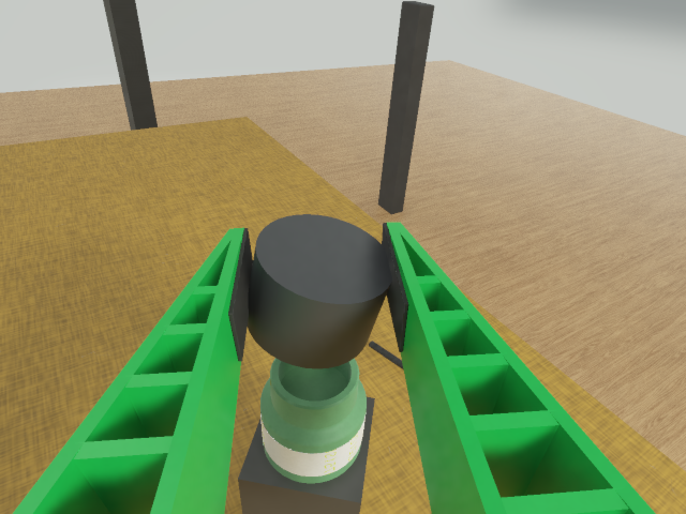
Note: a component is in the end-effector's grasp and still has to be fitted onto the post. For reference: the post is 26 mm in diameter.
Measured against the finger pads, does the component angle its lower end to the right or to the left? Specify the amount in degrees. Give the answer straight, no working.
Left, 14°
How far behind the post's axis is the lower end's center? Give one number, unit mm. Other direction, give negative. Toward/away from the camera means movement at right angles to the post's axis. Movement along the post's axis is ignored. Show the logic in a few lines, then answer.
Lower end at [308, 318], post at [315, 370]
Gap along the axis ≈ 25.3 mm
Pushed straight on, it lands at [307, 384]
Its miss has a component of 14.0 px toward the viewer
Scale that way ≈ 2.79 px/mm
Offset = 14.0 / 2.79 = 5.0 mm
=> -5.0
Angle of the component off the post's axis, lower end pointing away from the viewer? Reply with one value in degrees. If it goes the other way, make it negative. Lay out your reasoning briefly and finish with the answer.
Lower end at [308, 318]
20 mm back along its center line: [326, 256]
If it were straight, that would be at [310, 252]
The difference has a component of 2.2 px toward the viewer
At about 2.56 px/mm, that's 2.2 / 2.56 = 0.9 mm
Its top leans asin(0.9 / 20) = 3° that way, so its lower end points away from the viewer
=> +3
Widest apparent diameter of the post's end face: 86 px
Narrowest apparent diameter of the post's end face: 67 px
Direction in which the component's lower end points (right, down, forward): [-0.24, 0.78, 0.58]
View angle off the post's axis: 41°
